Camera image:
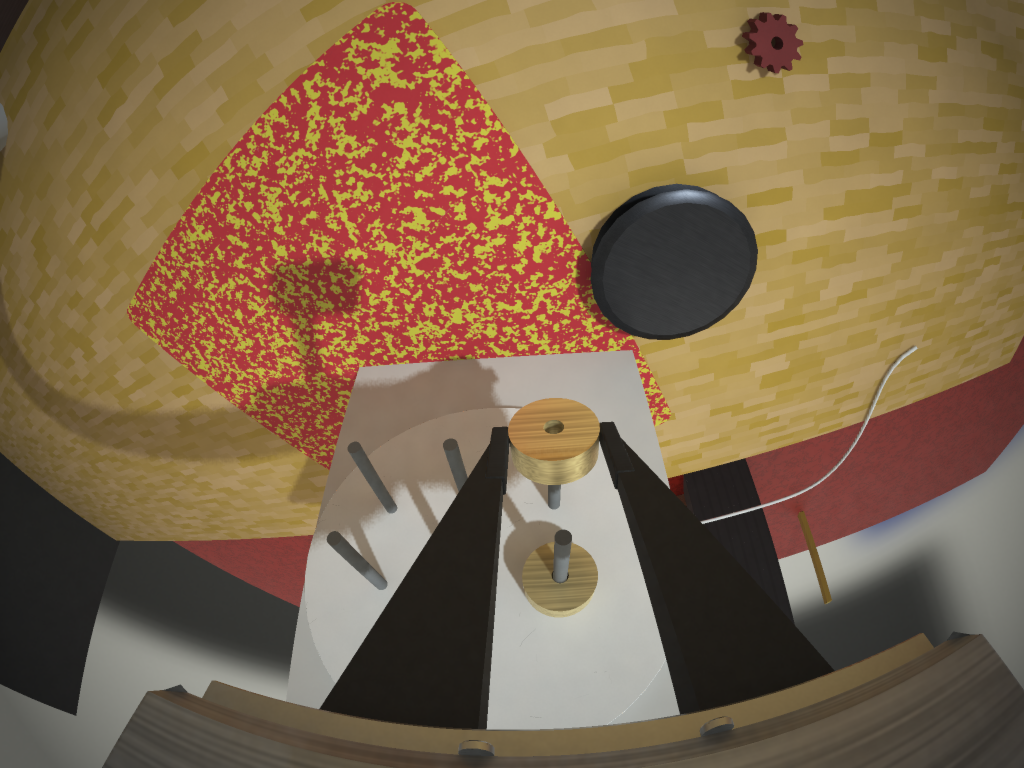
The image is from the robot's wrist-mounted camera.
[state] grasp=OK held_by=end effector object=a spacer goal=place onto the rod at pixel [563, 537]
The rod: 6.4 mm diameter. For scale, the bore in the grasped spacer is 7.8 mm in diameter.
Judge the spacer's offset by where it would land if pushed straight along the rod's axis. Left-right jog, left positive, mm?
-4.4 mm
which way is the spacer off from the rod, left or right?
left
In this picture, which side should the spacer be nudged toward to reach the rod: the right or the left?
It should be nudged toward the right.
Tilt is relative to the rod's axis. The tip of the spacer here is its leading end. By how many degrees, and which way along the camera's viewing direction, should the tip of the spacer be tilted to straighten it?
9° away from the camera
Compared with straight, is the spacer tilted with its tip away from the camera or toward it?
It's tilted with its tip toward the camera.
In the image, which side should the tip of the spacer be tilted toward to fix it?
Left
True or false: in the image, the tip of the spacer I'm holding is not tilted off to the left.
True
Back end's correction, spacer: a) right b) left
a
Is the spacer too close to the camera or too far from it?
Too far
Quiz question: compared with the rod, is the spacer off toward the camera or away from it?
Away from it
